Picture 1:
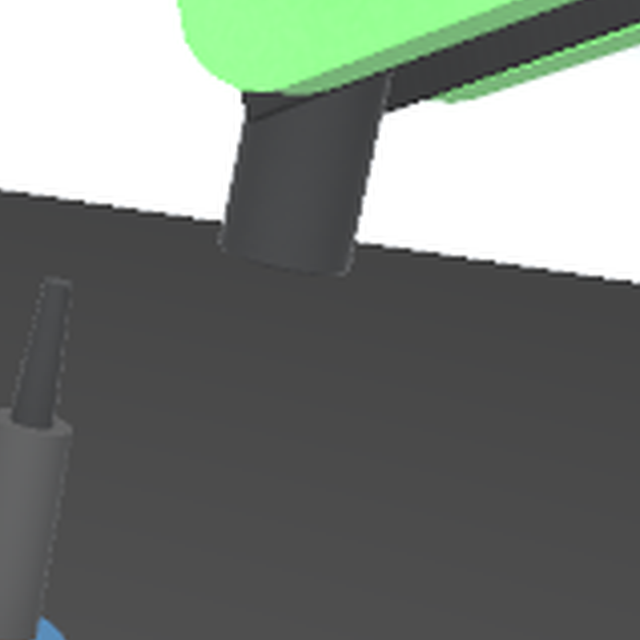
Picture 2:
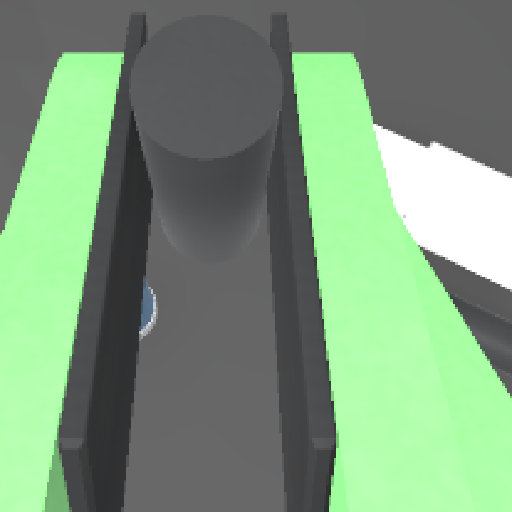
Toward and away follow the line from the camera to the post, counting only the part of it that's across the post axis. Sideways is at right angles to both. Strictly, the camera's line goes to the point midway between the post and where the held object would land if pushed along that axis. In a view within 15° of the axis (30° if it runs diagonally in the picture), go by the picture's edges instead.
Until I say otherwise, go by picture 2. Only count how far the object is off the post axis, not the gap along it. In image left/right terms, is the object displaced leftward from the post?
No
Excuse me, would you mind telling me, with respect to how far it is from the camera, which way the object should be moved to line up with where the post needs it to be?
Farther from the camera
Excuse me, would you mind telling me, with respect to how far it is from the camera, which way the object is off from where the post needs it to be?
Too near the camera
